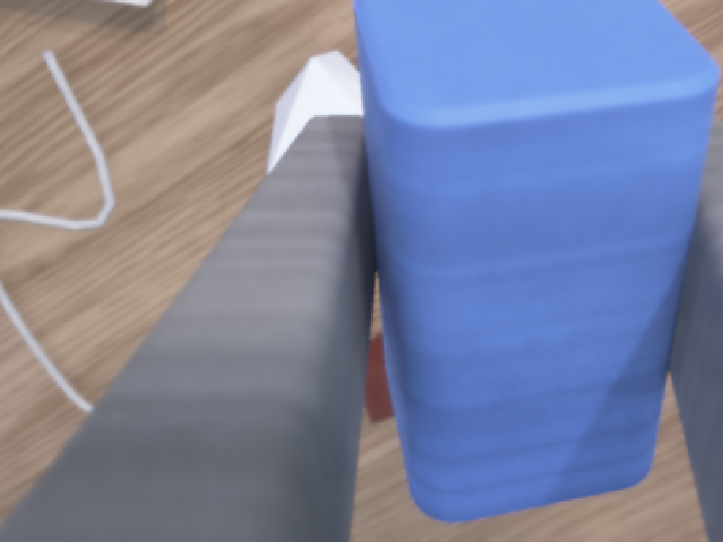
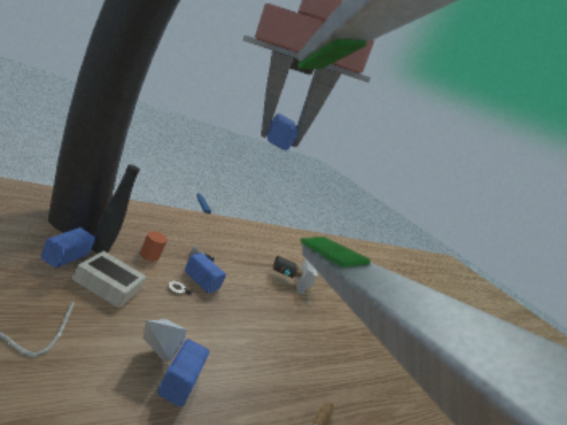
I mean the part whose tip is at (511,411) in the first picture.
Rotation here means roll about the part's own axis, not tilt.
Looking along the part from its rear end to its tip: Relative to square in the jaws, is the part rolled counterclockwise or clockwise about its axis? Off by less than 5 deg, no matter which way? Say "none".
counterclockwise
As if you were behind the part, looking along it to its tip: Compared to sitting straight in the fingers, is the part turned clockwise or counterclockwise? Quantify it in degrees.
counterclockwise, 12.1 deg
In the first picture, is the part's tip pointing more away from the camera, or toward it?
away
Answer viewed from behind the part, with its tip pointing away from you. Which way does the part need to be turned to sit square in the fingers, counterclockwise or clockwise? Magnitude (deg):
clockwise, 12.1 deg
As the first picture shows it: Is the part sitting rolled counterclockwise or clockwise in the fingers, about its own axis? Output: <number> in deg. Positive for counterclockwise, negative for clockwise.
12.1
